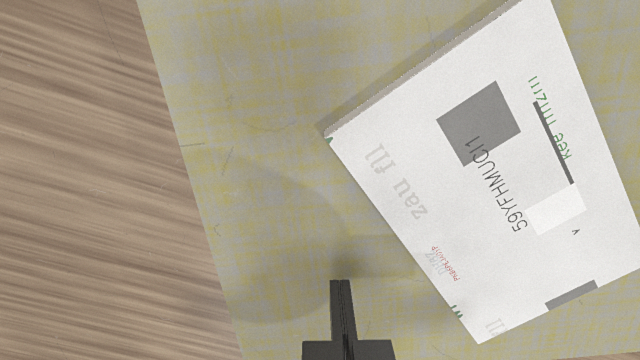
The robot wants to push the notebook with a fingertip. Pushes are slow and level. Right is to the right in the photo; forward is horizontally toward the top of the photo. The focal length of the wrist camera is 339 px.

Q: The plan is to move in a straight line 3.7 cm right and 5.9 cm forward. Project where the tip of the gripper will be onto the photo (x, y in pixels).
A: [435, 174]

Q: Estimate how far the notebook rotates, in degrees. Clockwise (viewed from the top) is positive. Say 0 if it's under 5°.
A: 23
